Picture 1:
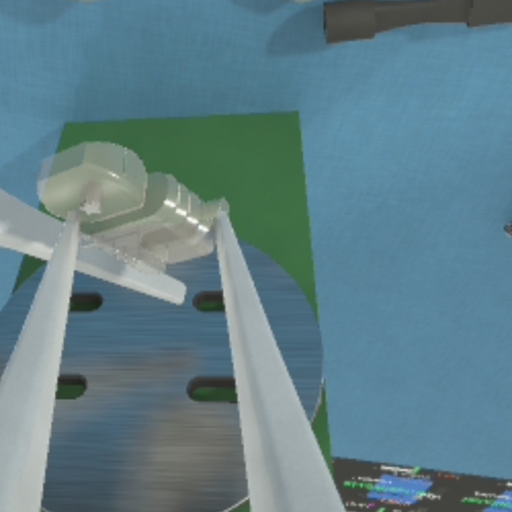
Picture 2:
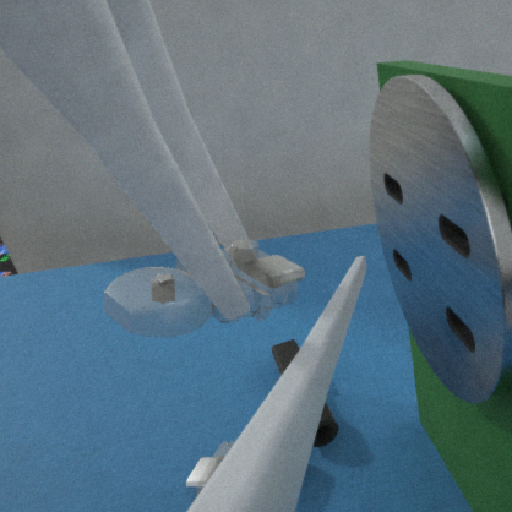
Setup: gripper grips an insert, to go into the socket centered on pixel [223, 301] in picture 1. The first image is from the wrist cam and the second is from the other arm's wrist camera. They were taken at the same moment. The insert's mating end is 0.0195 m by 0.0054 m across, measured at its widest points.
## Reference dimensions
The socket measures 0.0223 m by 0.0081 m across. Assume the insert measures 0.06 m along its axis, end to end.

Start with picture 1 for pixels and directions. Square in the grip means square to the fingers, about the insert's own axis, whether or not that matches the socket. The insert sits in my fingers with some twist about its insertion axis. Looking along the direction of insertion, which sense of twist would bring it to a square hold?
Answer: Counterclockwise
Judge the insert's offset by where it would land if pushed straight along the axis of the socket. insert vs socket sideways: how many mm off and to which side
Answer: 9.4 mm, left
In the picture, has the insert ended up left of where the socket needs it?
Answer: Yes
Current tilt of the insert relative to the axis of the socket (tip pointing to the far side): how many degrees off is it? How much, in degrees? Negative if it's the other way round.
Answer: +9
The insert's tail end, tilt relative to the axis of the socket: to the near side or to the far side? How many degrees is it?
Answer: Near side, 9°
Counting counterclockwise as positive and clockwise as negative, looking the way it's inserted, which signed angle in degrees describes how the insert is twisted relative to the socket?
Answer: -4°
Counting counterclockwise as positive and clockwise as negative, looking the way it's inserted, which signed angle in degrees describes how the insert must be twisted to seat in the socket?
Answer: 4°
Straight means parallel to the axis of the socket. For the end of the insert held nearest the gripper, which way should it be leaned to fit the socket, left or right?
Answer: right
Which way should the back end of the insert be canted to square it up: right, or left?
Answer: It should be canted right.
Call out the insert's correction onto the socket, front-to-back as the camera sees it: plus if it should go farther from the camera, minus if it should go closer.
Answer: +14.8 mm
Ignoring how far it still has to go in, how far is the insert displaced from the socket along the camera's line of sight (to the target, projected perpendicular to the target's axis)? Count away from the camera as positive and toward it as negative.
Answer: -14.8 mm
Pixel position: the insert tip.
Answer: (190, 252)
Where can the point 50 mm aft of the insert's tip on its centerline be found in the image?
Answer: (86, 179)
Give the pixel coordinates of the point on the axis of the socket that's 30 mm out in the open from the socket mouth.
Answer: (218, 250)
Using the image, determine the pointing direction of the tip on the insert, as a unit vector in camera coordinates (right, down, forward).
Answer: [0.60, 0.46, 0.65]
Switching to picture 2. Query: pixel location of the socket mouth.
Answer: (402, 265)
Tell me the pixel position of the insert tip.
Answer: (289, 267)
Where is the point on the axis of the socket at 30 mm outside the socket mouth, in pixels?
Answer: (337, 282)
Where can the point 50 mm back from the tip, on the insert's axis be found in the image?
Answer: (153, 302)
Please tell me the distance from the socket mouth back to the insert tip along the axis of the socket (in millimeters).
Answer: 48.2 mm
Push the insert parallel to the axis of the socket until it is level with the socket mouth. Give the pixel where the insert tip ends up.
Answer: (404, 239)
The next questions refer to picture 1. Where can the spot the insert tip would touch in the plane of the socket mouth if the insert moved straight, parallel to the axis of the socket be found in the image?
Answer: (203, 336)
